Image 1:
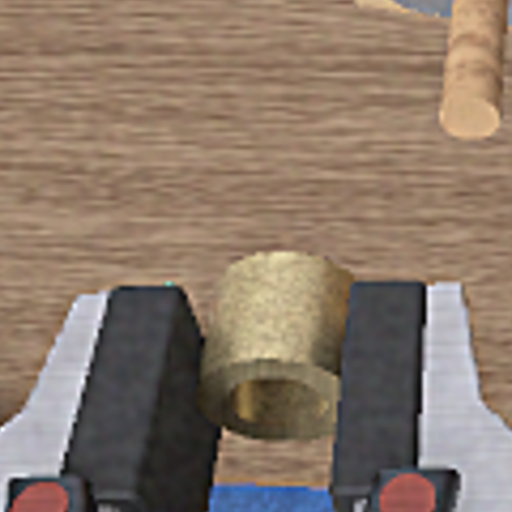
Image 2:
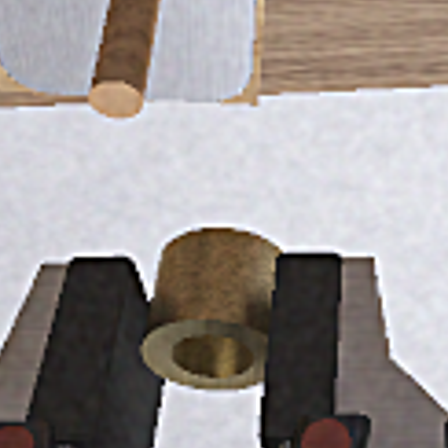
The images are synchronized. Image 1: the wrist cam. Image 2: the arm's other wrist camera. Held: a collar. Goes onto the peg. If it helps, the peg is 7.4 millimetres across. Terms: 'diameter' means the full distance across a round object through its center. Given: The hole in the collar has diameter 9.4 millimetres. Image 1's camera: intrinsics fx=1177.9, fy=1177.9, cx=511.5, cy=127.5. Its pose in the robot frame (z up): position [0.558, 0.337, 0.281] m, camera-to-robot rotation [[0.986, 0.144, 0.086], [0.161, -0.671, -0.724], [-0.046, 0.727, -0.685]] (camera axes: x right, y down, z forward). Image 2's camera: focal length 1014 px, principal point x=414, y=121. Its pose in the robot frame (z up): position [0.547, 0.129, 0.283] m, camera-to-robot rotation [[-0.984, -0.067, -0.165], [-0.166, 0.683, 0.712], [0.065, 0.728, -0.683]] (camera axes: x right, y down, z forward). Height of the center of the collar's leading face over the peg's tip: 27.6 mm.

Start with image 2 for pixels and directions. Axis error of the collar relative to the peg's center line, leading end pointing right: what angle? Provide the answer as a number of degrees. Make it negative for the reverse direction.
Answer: 3.1
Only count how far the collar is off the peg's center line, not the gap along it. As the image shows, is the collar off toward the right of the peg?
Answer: Yes
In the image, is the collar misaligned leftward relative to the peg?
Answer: No
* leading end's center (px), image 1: x=292, y=295
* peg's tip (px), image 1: x=469, y=119
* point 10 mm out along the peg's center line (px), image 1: x=463, y=181
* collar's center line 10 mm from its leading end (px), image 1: x=280, y=379
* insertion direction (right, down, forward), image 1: [0.05, -0.73, 0.68]
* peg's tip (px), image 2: x=116, y=100
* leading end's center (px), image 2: x=225, y=264
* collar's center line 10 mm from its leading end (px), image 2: x=215, y=336
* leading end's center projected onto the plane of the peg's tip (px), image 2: x=238, y=102
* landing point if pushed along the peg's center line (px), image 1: x=332, y=106
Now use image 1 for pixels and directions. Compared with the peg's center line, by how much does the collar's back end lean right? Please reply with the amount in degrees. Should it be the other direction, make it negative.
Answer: 3.1
